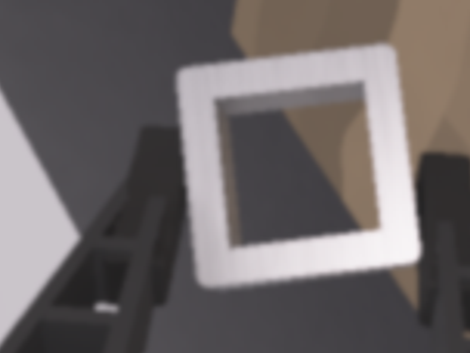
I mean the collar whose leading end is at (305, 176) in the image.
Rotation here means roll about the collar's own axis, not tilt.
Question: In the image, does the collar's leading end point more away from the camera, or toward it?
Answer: Away
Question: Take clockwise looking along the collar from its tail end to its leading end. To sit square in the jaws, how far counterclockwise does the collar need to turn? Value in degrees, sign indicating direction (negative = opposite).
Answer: -11
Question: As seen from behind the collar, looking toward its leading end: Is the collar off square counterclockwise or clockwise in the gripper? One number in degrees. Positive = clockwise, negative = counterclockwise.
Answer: -11
